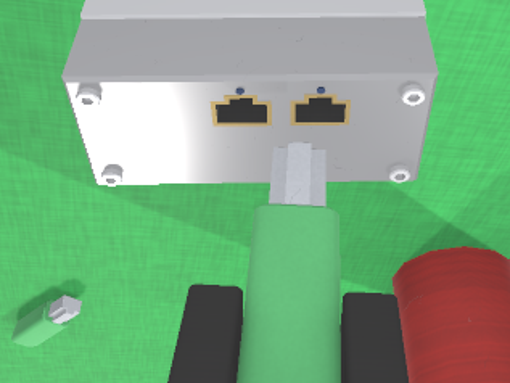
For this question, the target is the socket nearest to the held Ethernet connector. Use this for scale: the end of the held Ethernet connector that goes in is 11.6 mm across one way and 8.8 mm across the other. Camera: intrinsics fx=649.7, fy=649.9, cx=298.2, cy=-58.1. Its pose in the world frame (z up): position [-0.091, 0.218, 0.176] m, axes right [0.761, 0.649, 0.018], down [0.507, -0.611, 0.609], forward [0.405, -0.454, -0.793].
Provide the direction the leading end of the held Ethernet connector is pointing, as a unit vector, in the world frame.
[0.05, 0.03, -1.00]
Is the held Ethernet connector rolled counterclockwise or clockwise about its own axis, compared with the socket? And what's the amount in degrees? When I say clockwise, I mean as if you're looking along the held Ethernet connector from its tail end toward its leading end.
Clockwise, 1°
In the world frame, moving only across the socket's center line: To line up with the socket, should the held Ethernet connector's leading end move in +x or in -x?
+x
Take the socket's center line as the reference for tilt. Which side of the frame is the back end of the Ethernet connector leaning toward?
Left
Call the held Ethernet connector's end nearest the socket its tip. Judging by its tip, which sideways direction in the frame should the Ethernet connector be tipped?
Left
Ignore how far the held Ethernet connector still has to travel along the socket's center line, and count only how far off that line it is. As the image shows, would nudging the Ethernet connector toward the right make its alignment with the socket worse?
No
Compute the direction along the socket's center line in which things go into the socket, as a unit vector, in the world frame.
[0.00, 0.00, -1.00]
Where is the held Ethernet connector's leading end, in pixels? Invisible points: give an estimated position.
(299, 156)
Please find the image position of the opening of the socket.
(320, 113)
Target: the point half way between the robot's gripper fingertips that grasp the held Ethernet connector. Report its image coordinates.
(291, 322)
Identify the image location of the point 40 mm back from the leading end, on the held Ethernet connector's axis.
(290, 353)
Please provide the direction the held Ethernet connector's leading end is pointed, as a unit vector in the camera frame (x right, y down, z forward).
[0.04, -0.60, 0.80]
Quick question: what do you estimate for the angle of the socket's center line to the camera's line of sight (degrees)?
52°
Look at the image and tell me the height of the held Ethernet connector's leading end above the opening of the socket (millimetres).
12.1 mm
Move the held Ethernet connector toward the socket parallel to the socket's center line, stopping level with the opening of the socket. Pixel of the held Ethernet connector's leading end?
(298, 112)
